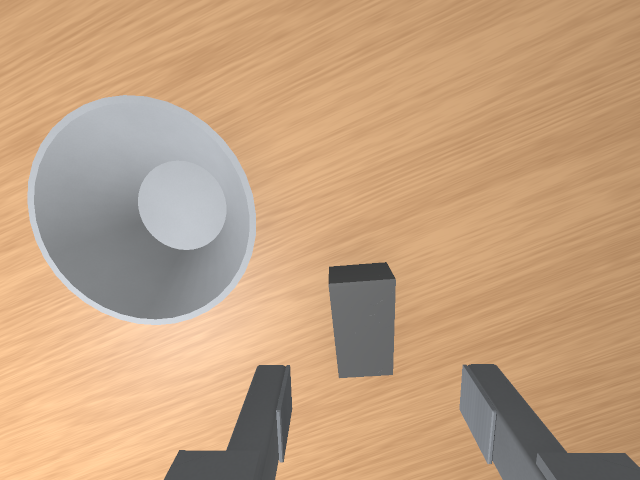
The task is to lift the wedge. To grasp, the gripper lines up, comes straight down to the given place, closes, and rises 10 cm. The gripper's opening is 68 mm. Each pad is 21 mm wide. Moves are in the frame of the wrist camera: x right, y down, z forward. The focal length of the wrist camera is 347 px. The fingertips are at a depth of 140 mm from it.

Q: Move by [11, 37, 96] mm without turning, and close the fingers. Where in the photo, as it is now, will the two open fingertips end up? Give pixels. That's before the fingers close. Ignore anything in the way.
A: [318, 381] and [419, 381]

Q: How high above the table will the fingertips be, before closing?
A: 21 mm

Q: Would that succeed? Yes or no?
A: No
